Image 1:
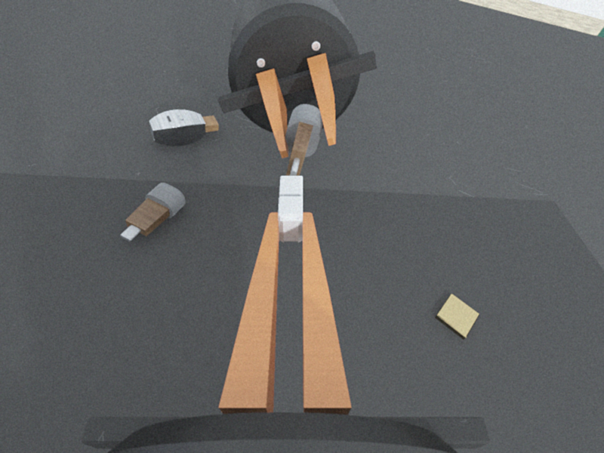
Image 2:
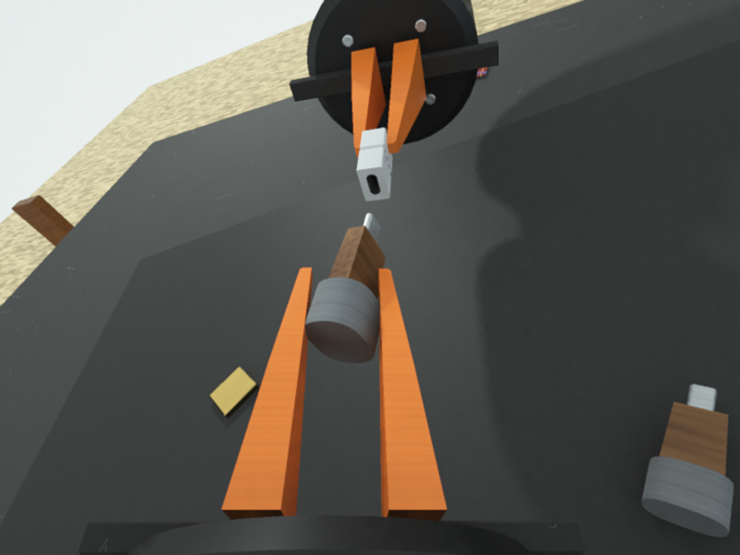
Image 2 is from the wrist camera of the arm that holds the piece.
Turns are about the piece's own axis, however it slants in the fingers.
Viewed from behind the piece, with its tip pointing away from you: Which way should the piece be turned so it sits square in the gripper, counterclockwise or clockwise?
Clockwise
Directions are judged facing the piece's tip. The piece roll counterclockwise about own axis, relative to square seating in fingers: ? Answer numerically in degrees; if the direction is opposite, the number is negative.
-28
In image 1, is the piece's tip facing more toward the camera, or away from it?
Toward
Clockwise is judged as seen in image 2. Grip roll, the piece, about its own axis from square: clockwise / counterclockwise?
Counterclockwise
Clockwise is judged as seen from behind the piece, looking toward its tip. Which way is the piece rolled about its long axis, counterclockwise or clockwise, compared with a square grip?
Counterclockwise
